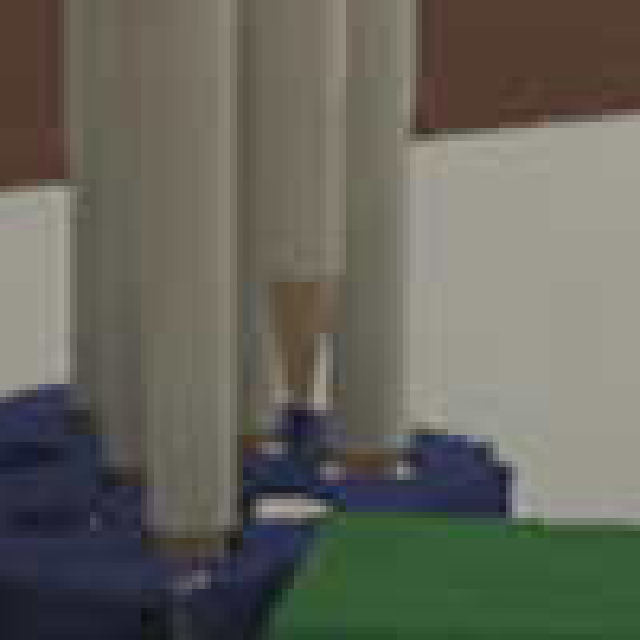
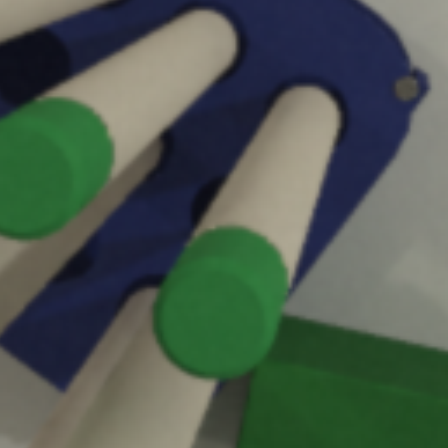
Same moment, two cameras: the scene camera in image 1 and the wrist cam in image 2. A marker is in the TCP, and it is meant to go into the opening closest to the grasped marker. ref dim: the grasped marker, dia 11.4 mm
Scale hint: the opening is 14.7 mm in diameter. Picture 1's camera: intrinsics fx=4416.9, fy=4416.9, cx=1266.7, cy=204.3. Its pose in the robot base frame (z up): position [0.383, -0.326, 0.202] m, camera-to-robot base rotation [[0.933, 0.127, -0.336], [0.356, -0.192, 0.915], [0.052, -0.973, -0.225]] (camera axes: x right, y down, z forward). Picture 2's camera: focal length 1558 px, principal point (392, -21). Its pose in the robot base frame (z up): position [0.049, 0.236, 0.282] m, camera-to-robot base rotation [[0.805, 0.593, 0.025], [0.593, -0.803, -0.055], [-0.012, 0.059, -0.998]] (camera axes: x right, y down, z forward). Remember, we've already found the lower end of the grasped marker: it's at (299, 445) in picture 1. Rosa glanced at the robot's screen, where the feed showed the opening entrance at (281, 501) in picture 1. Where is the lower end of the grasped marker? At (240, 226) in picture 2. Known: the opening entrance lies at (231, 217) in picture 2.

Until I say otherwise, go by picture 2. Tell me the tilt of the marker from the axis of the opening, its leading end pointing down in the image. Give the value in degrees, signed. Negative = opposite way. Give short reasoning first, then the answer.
Leading end at (240, 226)
50 mm back along its center line: (199, 308)
If it were straight, that would be at (199, 308)
The difference has a component of 0.0 px down in the image
At about 7.35 px/mm, that's 0.0 / 7.35 = 0.0 mm
Its rear end leans asin(0.0 / 50) = 0° that way
Answer: 0

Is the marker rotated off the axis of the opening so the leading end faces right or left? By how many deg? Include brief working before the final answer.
Leading end at (240, 226)
50 mm back along its center line: (199, 308)
If it were straight, that would be at (199, 308)
The difference has a component of 0.0 px left
At about 7.44 px/mm, that's 0.0 / 7.44 = 0.0 mm
Its rear end leans asin(0.0 / 50) = 0° that way
Answer: 0°

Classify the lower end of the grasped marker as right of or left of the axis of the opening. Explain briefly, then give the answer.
Leading end at (240, 226), opening at (231, 217)
Gap along the axis ≈ 7.9 mm
Pushed straight in, it lands at (245, 216)
Its miss has a component of 14.0 px right
Scale that way ≈ 5.83 px/mm
Offset = 14.0 / 5.83 = 2.4 mm
Answer: Right
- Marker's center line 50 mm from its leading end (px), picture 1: (300, 88)
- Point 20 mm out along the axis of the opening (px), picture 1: (282, 361)
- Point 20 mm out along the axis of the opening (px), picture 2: (217, 243)
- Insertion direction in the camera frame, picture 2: [0.01, -0.06, 1.00]
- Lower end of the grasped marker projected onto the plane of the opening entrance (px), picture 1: (299, 501)
